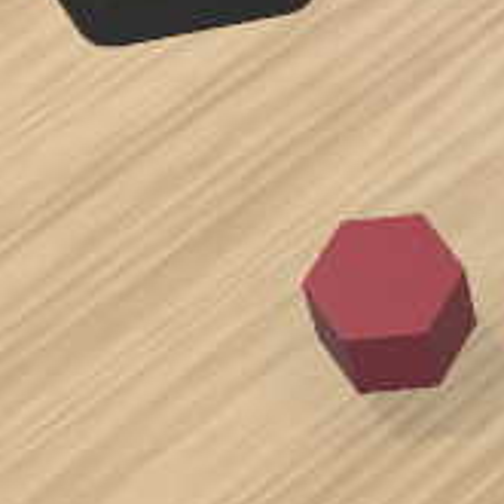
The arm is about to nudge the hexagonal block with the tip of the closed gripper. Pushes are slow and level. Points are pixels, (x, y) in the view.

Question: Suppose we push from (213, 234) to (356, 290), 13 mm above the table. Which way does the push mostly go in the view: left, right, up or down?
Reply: right

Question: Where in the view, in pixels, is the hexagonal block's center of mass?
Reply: (390, 303)

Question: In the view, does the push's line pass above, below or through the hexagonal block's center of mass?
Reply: Through it

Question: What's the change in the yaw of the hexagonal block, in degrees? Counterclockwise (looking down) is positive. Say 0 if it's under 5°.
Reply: 0
